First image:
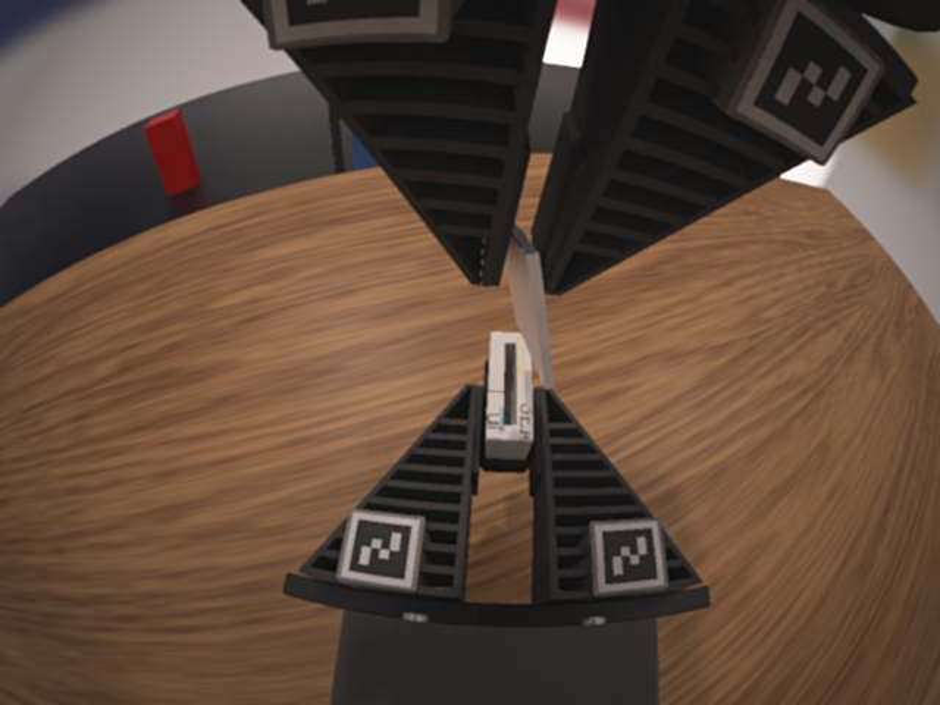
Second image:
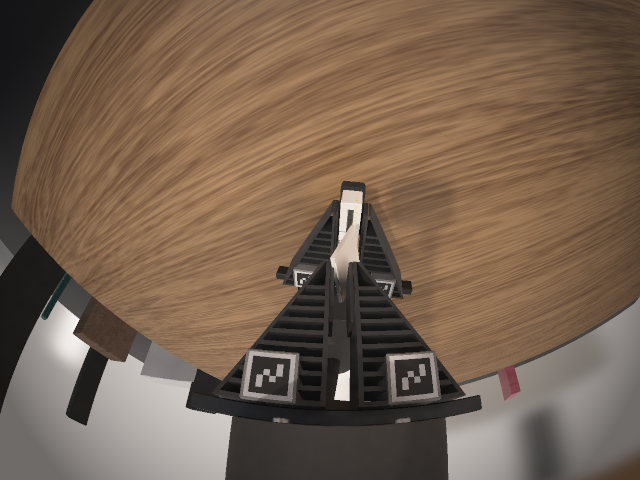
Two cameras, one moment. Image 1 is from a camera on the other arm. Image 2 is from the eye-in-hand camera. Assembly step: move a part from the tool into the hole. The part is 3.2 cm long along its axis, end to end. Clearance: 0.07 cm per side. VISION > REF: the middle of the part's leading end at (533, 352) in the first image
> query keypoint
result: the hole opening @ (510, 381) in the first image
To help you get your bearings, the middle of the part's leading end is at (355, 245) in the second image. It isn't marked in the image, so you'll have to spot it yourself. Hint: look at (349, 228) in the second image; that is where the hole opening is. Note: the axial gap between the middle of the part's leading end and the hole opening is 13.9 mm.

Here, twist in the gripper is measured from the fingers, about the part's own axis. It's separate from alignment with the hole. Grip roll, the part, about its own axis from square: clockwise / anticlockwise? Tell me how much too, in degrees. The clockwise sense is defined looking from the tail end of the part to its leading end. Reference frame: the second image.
Anticlockwise, 12 degrees
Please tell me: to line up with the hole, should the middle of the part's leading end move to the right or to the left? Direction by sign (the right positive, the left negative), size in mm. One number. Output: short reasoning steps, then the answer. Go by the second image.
Leading end at (355, 245), hole at (349, 228)
Gap along the axis ≈ 13.9 mm
Pushed straight in, it lands at (357, 229)
Its miss has a component of 8.0 px to the right
Scale that way ≈ 1.74 px/mm
Offset = 8.0 / 1.74 = 4.6 mm
Answer: -4.6
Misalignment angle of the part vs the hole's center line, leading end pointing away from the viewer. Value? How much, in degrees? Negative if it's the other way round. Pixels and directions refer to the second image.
11
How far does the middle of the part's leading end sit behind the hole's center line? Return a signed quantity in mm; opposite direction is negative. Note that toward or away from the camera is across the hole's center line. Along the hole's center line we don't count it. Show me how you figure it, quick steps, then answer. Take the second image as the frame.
The second image: leading end at (355, 245), hole at (349, 228)
The first image: leading end at (533, 352), hole at (510, 381)
Let g be the gap along the axis, d the offset away from the second image's camera, and s the offset to the right in the second image
s ≈ 4.6 mm
In the second image it looks 9.0 mm out along the axis: 0.62 g + 0.78 d - 0.02 s = 9.0
In the first image it looks 7.3 mm out along the axis: 0.53 g - 0.85 d + 0.09 s = 7.3
Solving: g = 13.9 mm, d = 0.6 mm
Answer: 0.6
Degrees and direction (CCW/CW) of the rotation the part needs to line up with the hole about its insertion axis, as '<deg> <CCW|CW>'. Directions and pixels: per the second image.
14 CW
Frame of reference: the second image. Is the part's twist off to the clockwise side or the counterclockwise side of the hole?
counterclockwise
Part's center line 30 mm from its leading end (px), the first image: (514, 236)
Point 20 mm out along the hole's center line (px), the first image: (516, 333)
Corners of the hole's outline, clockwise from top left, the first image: (504, 342), (516, 343), (516, 424), (503, 424)
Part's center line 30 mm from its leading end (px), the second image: (338, 279)
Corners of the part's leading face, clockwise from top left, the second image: (350, 225), (354, 225), (360, 264), (356, 264)
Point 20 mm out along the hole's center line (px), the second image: (346, 252)
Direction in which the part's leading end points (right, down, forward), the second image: [0.37, -0.47, 0.81]
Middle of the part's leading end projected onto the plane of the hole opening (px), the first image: (527, 383)
